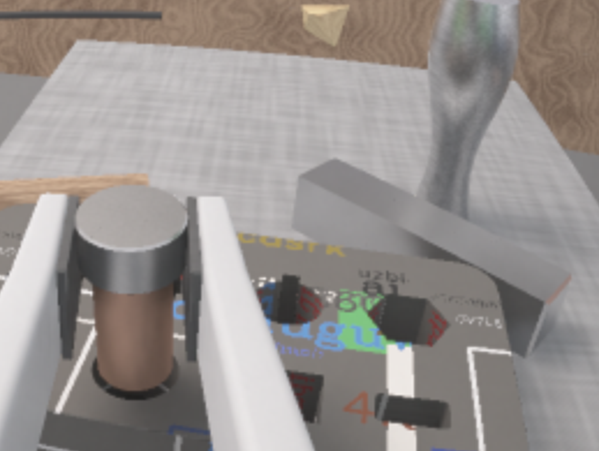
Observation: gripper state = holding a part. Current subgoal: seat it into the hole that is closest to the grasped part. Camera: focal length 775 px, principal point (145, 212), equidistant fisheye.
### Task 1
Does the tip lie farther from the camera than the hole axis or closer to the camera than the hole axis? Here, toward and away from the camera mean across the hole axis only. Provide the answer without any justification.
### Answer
Closer

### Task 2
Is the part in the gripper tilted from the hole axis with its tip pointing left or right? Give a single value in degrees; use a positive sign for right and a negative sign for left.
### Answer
1

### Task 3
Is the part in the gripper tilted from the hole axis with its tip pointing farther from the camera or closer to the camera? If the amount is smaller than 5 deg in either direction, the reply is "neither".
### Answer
neither

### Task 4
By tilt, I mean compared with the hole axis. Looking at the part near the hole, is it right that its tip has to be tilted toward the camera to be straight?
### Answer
Yes

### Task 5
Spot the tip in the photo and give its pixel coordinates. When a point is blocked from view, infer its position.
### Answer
(135, 369)

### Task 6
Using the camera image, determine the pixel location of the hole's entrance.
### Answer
(135, 369)

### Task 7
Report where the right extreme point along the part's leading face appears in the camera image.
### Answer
(163, 368)

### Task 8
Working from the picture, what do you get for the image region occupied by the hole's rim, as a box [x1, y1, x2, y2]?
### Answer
[91, 340, 179, 400]

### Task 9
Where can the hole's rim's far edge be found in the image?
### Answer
(135, 340)

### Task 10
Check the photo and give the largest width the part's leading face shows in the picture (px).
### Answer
57

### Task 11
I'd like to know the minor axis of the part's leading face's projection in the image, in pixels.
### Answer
41

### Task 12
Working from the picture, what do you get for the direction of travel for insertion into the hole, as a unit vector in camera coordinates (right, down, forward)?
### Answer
[-0.01, 0.85, 0.52]

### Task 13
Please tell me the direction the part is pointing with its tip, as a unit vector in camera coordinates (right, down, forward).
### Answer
[0.01, 0.82, 0.58]

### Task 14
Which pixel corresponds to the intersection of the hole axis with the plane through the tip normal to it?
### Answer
(135, 363)

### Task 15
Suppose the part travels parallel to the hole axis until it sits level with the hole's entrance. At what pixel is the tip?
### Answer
(135, 374)
